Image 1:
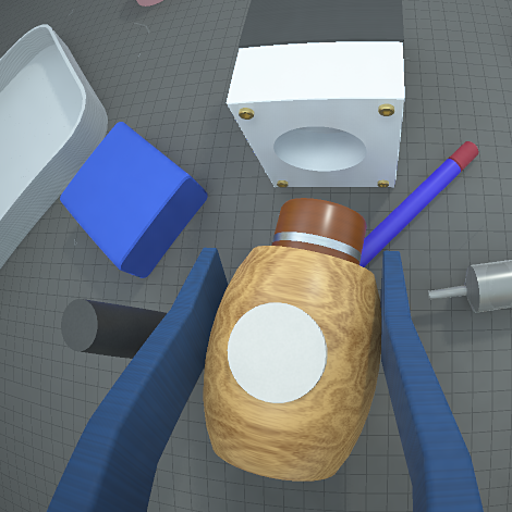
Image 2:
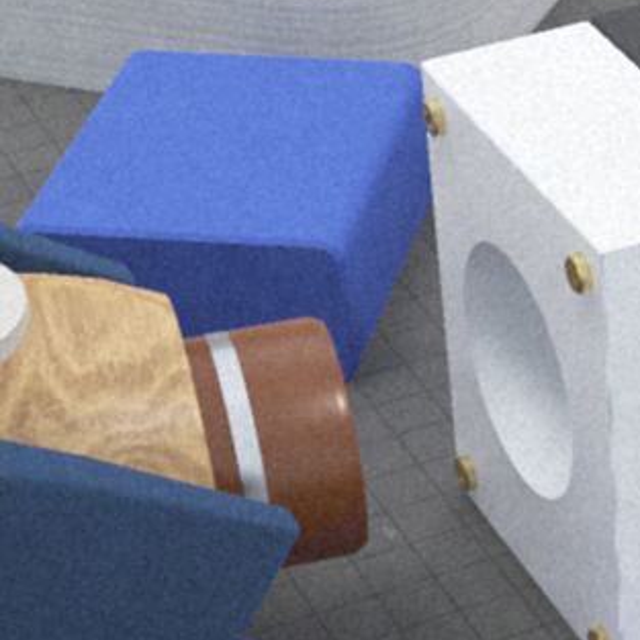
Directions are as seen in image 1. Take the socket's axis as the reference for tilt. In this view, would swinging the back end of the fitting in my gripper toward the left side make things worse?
Yes
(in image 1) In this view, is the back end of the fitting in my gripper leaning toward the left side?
Yes
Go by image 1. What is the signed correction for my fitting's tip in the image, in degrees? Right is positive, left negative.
-9°
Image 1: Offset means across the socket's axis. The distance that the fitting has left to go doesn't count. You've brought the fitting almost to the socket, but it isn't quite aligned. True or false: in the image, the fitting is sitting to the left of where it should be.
False
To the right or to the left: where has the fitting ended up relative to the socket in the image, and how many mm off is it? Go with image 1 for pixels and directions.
To the right, 3.2 mm
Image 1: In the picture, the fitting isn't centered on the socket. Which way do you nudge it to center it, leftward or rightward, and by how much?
Leftward, 3.2 mm
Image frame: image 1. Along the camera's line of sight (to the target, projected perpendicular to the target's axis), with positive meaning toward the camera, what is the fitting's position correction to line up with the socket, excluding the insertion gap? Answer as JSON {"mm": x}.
{"mm": -1.0}
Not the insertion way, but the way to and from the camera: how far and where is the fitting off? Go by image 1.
1.0 mm too close to the camera
